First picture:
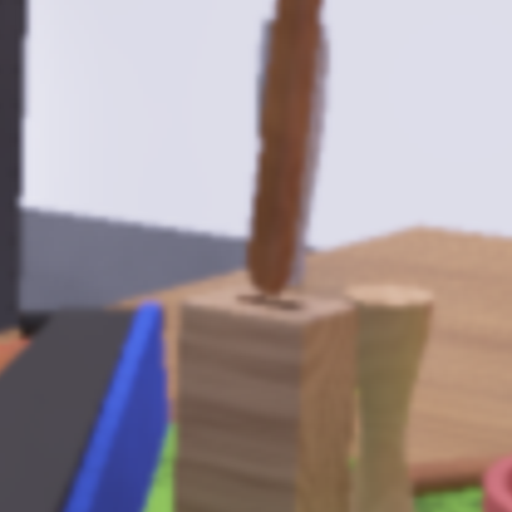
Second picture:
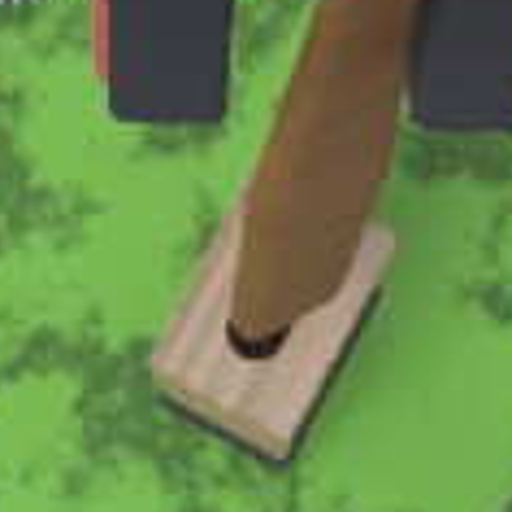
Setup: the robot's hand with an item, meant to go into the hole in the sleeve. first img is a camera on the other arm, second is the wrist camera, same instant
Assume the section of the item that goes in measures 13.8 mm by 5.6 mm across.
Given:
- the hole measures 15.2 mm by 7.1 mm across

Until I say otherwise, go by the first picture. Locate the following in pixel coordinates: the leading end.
(265,290)

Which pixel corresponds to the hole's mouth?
(270,302)

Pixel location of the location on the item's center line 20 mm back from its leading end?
(278,183)

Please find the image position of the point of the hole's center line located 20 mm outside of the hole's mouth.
(274,194)

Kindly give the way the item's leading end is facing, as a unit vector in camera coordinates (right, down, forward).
[-0.13, 0.99, 0.11]

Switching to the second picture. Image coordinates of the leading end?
(284,303)

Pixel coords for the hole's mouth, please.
(272,299)

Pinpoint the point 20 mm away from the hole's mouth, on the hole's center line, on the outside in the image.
(274,277)

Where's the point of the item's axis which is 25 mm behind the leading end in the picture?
(297,258)

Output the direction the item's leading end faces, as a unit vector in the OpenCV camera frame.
[-0.04, -0.01, 1.00]

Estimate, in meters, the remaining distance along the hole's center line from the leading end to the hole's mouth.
0.0024 m

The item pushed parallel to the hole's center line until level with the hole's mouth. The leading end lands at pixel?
(284,306)

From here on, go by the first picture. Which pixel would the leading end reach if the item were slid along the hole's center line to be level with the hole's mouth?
(265,303)

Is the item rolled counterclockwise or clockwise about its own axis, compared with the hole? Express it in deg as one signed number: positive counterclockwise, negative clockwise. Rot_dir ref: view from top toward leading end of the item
-32.9

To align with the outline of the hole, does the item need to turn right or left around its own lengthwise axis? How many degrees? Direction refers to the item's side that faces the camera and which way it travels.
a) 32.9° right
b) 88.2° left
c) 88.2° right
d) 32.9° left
a

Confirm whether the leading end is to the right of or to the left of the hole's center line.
Left

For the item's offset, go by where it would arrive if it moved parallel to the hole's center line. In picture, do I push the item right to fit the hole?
Yes

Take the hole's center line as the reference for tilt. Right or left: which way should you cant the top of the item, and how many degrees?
Left, 4.0 degrees

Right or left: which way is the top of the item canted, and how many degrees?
Right, 4.0 degrees

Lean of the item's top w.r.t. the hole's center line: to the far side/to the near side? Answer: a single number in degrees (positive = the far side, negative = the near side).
-2.7

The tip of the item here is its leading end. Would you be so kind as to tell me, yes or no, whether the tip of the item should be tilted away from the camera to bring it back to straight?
No

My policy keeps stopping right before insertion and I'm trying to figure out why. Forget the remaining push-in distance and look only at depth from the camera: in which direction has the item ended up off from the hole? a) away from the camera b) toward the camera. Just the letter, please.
b
